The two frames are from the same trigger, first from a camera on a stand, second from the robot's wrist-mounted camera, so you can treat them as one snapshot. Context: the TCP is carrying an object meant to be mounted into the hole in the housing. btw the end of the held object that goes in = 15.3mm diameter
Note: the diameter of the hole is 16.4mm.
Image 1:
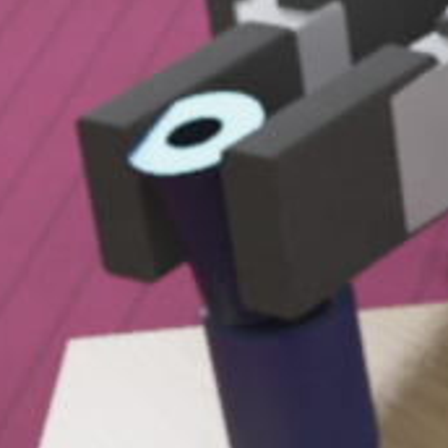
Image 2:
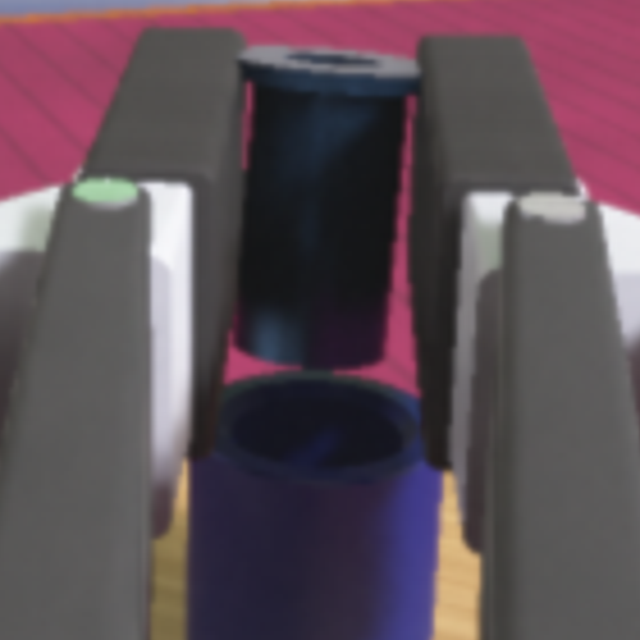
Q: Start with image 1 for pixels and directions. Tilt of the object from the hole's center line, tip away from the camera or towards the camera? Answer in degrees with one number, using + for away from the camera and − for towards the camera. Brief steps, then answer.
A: If it were straight, the object would be seen about 63° from end-on
It's seen about 60° from end-on
Its back end leans 63 - 60 = 3° towards the camera, so its tip points away from the camera
=> 3
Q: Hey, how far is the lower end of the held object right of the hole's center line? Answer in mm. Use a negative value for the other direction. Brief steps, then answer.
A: Tip at [251, 295], hole at [277, 301]
Gap along the axis ≈ 4.6 mm
Pushed straight in, it lands at [256, 322]
Its miss has a component of 24.2 px left
Scale that way ≈ 6.41 px/mm
Offset = 24.2 / 6.41 = 3.8 mm
=> -3.8
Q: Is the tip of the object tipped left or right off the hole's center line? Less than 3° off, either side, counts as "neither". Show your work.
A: Tip at [251, 295]
20 mm back along its center line: [212, 183]
If it were straight, that would be at [227, 175]
The difference has a component of 16.3 px left
At about 6.68 px/mm, that's 16.3 / 6.68 = 2.4 mm
Its back end leans asin(2.4 / 20) = 7° that way, so its tip points right
=> right
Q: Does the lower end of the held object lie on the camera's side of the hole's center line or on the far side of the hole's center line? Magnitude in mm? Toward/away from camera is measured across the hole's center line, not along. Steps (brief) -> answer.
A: Image 1: tip at [251, 295], hole at [277, 301]
Image 2: tip at [308, 348], hole at [317, 421]
Let g be the gap along the axis, d the offset away from image 1's camera, and s the offset to the right in image 1
s ≈ -3.8 mm
In image 1 it looks 1.6 mm out along the axis: 0.89 g + 0.45 d = 1.6
In image 2 it looks 7.1 mm out along the axis: 0.9 g - 0.32 d - 0.3 s = 7.1
Solving: g = 4.6 mm, d = -5.6 mm
=> camera's side, 5.6 mm
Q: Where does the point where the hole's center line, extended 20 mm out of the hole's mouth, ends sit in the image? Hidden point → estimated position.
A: [254, 183]
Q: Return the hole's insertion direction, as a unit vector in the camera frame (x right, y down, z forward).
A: [0.11, 0.77, 0.63]
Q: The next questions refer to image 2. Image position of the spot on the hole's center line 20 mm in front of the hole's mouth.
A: [326, 224]
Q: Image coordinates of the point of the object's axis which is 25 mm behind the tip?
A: [330, 98]
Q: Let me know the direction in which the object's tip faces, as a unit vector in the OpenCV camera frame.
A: [-0.07, 0.99, 0.16]
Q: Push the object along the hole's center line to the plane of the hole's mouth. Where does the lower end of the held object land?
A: [307, 391]
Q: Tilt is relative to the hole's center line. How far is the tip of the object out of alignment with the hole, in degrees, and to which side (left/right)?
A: 2 degrees, left
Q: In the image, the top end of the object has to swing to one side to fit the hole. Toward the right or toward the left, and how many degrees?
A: Toward the left, 2°
